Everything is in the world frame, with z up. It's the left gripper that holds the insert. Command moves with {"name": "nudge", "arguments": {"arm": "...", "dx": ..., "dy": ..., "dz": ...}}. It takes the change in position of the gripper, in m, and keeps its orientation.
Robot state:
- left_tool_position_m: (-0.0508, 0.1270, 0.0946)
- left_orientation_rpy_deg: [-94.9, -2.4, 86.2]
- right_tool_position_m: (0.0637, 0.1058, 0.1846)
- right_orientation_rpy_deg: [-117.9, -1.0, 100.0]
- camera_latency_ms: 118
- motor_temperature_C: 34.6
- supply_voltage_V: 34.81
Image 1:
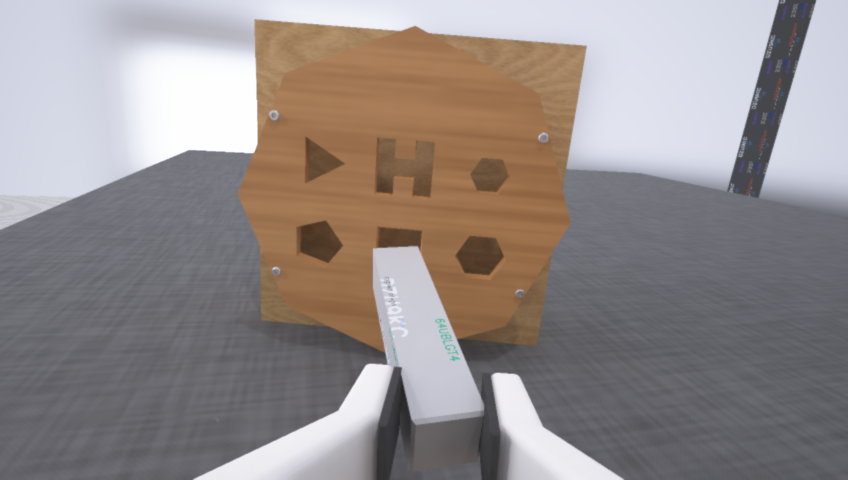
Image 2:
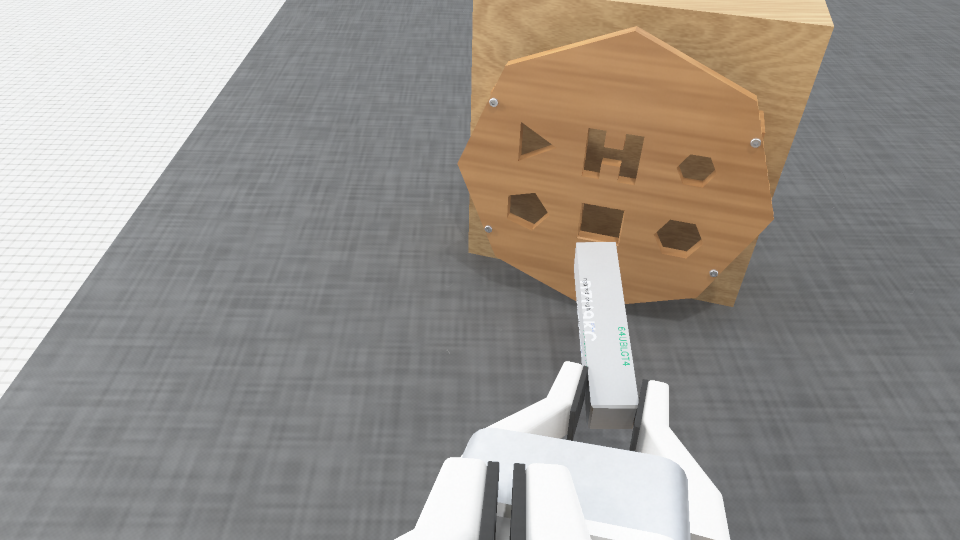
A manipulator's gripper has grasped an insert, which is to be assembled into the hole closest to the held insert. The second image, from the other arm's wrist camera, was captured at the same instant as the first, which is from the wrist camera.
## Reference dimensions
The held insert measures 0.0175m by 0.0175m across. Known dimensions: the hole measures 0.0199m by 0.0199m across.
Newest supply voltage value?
34.81 V
